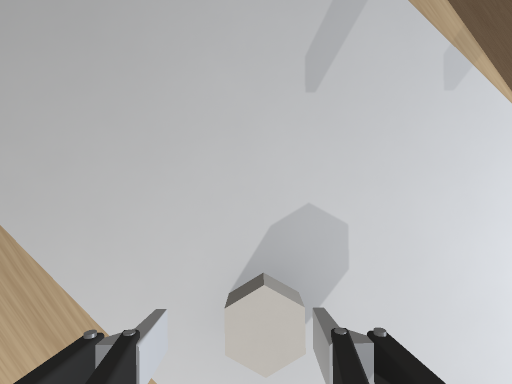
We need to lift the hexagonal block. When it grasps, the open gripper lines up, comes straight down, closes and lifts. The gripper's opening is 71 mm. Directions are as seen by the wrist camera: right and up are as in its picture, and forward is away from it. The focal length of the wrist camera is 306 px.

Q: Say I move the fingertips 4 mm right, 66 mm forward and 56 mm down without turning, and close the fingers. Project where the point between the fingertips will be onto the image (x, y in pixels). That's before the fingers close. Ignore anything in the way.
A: [251, 366]

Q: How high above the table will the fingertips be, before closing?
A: 10 mm

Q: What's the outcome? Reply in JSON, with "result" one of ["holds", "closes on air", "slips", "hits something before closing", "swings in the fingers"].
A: {"result": "slips"}

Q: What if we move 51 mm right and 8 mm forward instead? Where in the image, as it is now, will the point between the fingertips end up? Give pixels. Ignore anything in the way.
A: [339, 322]

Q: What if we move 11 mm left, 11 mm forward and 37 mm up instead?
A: [220, 249]
